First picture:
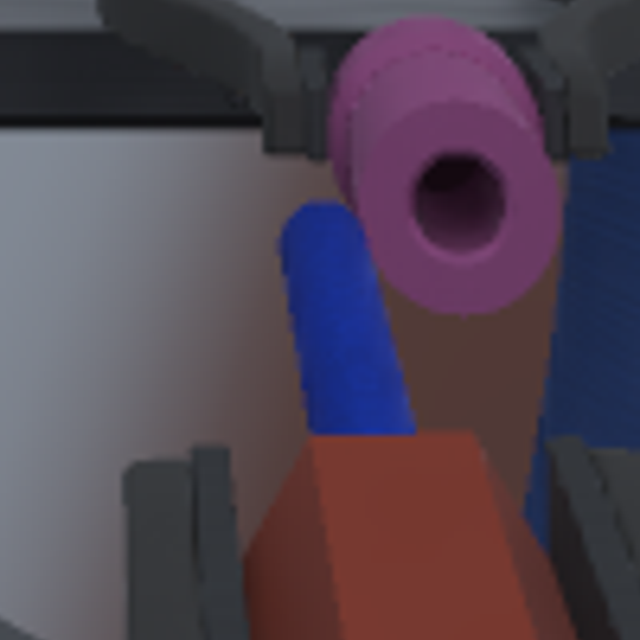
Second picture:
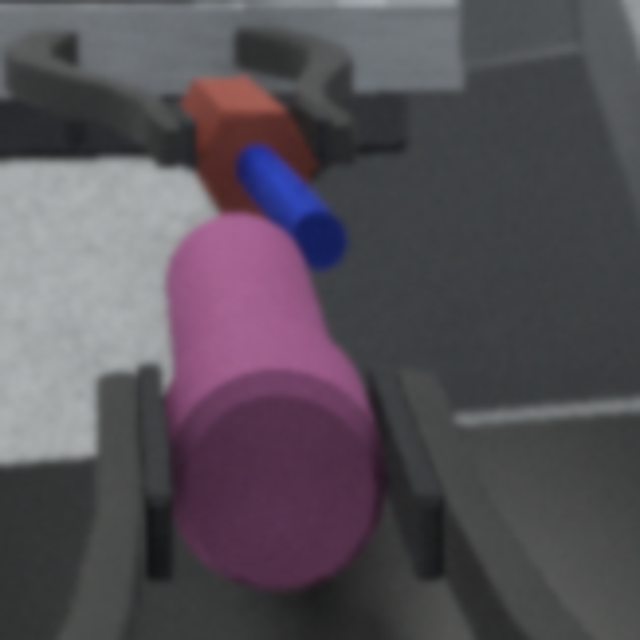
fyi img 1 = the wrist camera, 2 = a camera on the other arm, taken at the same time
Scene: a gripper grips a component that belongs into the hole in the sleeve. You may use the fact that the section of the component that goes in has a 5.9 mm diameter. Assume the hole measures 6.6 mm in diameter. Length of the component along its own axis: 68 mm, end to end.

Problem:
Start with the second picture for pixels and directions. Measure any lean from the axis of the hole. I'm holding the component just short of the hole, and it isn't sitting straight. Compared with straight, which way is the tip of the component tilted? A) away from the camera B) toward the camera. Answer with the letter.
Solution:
B
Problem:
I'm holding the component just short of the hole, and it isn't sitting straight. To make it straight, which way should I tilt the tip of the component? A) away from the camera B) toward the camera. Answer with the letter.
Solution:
A
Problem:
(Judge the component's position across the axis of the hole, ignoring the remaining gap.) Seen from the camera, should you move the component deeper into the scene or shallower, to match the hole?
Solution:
Shallower
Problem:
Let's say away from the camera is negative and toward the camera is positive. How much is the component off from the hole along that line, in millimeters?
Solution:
-3 mm
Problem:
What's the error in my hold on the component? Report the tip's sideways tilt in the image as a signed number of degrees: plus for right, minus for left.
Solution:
7°
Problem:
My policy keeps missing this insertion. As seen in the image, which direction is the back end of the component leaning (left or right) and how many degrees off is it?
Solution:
Left, 7 degrees
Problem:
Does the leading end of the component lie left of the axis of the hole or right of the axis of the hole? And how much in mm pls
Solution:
Right, 9 mm
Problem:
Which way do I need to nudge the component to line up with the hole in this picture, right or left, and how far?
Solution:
Left, 9 mm
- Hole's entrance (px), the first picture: (459, 206)
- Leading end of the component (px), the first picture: (323, 245)
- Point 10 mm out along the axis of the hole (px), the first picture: (471, 240)
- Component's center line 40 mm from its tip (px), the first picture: (398, 602)
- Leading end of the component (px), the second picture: (319, 240)
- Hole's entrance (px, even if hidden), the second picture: (236, 285)
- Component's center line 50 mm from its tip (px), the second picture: (240, 149)
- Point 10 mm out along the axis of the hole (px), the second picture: (226, 239)
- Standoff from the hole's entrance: 10 mm
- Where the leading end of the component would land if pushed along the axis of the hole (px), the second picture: (336, 288)
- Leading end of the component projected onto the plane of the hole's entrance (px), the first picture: (319, 210)
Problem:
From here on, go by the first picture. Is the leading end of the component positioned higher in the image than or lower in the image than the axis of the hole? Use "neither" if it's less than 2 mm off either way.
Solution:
neither
